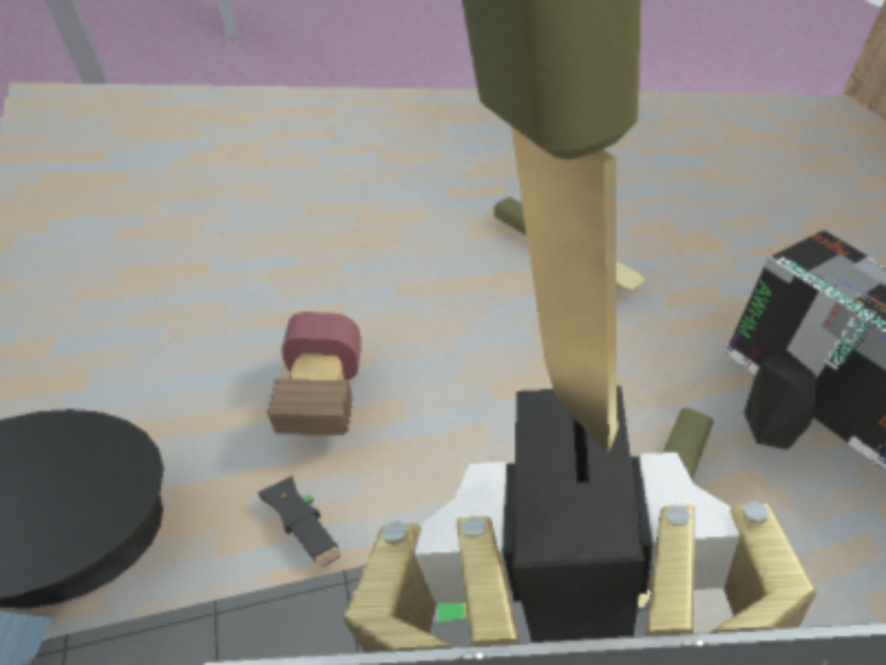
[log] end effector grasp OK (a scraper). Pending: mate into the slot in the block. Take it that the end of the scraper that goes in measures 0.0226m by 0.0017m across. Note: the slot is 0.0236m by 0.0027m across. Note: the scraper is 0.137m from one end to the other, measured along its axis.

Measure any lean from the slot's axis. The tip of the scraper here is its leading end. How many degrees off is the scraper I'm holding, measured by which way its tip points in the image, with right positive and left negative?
2°

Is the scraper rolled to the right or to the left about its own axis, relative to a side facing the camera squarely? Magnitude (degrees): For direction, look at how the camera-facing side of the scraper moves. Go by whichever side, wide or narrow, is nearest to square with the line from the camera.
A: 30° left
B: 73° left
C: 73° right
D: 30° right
D

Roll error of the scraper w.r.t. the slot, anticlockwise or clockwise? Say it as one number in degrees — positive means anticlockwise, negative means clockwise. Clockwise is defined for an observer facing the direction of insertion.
30

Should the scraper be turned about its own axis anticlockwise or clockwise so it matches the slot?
clockwise

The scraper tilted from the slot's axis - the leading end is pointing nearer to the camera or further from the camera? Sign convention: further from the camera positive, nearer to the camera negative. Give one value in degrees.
1

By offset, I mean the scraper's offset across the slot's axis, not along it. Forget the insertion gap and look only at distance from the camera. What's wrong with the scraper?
Too close to the camera.

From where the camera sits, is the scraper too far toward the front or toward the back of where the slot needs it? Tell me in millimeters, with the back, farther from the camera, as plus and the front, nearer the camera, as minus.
-3 mm
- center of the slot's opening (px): (580, 438)
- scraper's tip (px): (581, 422)
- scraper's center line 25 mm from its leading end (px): (573, 324)
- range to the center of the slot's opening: 12.6 cm
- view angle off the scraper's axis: 41°
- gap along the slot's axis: 8 mm
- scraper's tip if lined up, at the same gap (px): (579, 413)
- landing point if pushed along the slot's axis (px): (582, 448)
